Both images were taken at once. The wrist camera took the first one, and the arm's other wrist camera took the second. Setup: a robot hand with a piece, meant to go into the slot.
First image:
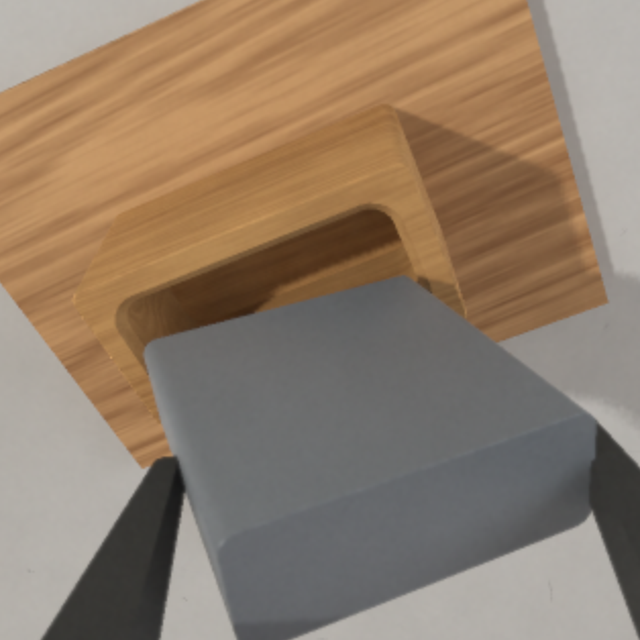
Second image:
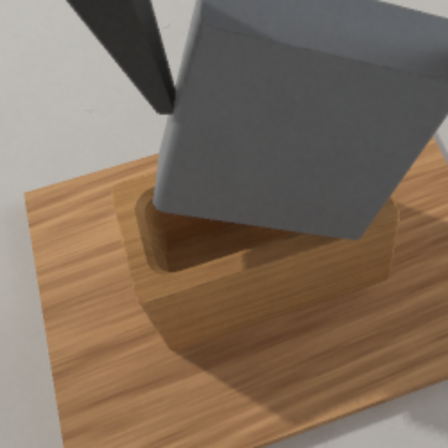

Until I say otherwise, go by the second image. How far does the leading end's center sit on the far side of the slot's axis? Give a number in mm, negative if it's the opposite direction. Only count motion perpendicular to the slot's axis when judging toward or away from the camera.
-4.4

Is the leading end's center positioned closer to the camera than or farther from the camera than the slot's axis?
closer

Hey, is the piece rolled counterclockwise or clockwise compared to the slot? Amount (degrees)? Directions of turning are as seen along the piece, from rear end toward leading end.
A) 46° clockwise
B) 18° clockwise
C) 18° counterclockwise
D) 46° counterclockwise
B

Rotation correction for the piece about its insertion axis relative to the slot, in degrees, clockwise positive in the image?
-18

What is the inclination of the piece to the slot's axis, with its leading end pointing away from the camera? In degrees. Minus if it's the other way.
-2

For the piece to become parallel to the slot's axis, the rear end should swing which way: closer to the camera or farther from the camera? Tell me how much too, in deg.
2° closer

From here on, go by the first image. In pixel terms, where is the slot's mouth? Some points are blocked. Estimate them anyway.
(273, 309)

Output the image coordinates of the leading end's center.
(291, 351)

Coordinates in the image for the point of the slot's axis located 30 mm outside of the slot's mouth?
(265, 398)

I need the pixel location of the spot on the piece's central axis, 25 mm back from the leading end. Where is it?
(336, 411)

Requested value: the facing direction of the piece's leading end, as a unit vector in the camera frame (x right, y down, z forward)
[-0.39, -0.39, 0.84]

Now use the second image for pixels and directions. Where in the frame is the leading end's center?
(262, 194)

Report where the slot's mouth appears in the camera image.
(253, 201)

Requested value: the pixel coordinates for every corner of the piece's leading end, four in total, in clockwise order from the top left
(159, 146), (357, 180), (363, 241), (152, 210)

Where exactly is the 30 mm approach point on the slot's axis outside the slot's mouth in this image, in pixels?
(240, 138)

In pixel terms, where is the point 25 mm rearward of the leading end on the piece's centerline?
(291, 132)

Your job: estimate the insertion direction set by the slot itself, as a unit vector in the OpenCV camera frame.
[0.02, 0.51, 0.86]

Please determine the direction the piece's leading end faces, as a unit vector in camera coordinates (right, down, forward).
[-0.33, 0.57, 0.75]

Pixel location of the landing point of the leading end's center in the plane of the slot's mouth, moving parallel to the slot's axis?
(266, 213)

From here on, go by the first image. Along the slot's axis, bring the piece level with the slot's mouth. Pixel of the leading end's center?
(293, 324)

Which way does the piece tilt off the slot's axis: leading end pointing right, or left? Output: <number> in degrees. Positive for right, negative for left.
-19
